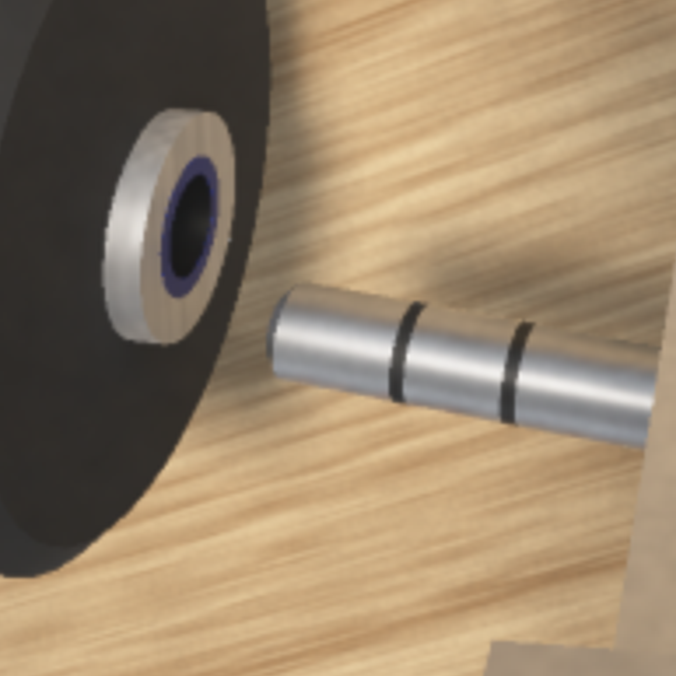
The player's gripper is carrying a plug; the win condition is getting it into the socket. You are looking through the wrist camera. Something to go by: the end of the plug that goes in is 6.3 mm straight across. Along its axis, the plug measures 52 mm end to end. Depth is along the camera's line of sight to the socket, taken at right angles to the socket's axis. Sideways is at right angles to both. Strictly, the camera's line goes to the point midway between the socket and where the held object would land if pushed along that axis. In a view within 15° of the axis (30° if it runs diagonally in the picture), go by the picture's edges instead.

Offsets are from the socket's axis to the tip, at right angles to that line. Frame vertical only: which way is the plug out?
Toward the bottom

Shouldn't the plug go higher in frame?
Yes

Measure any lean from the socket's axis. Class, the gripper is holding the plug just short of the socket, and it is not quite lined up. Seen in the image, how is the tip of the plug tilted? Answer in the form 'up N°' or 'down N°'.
up 3°

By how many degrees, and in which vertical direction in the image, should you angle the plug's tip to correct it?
3° down

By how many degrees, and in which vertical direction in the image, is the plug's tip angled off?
3° up
